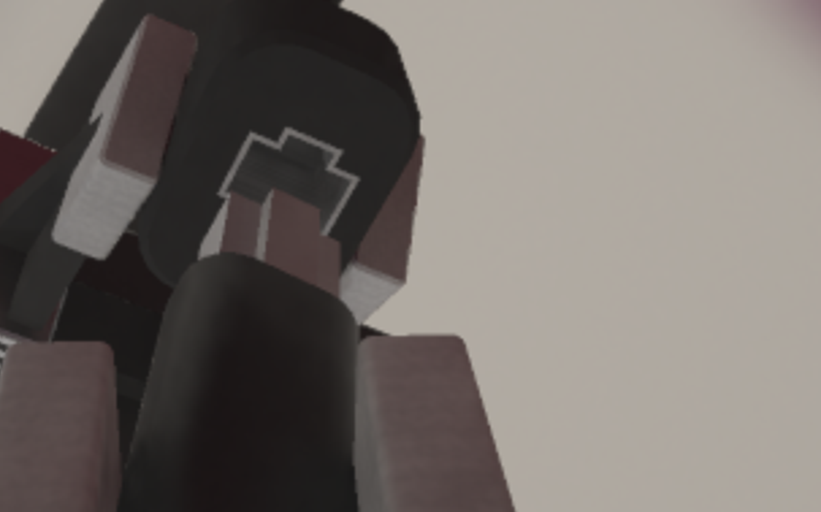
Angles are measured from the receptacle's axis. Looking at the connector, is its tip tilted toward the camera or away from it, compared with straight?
away

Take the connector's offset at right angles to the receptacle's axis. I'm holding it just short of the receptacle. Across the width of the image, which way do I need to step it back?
To the right.

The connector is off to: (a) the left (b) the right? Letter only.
a

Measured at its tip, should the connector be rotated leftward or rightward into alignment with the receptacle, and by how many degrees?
Leftward, 5°

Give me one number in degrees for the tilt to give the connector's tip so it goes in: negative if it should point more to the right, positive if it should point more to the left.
+5°

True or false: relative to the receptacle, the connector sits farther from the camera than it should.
False

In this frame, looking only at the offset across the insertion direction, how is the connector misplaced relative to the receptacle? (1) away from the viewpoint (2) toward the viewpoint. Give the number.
2
